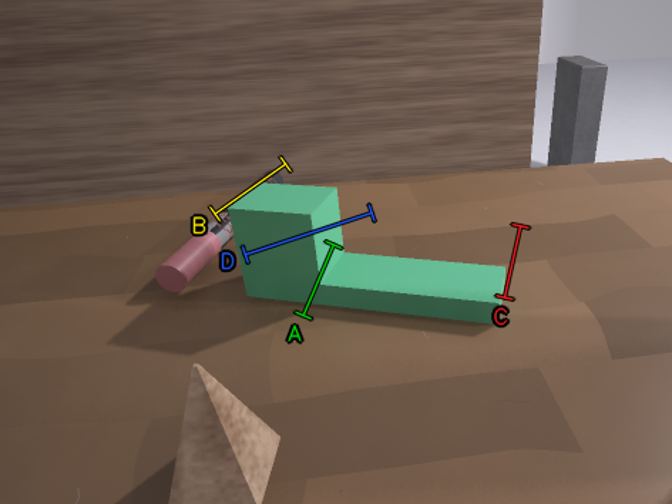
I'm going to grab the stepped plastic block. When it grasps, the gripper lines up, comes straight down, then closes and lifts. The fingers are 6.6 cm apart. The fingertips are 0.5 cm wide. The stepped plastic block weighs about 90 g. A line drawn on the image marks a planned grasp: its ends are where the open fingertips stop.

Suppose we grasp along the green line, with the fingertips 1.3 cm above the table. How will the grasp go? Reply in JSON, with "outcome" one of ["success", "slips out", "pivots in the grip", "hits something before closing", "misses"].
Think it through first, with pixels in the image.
Open fingertips: (303, 315) and (333, 244)
Way in: clear.
The fingers overlap it by 3.6 cm from their tips.
Width at the pads: 3.2 cm
Once gripped, the pads press on it head-on.
Weight: about 90 g
Center of mass: (332, 256), 0.5 cm horizontally from the middle of where it's gripped
The pads can hold that.
Answer: {"outcome": "success"}
